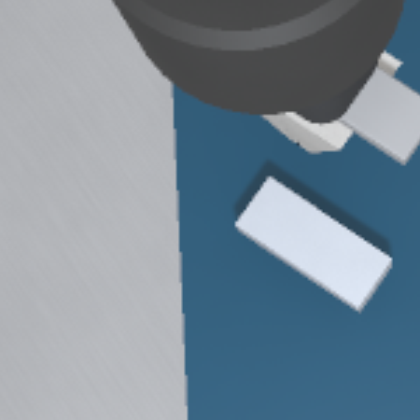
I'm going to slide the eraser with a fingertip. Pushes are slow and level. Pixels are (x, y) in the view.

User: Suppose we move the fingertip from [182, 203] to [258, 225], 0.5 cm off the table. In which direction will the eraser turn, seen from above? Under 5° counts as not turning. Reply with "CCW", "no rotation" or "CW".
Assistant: no rotation
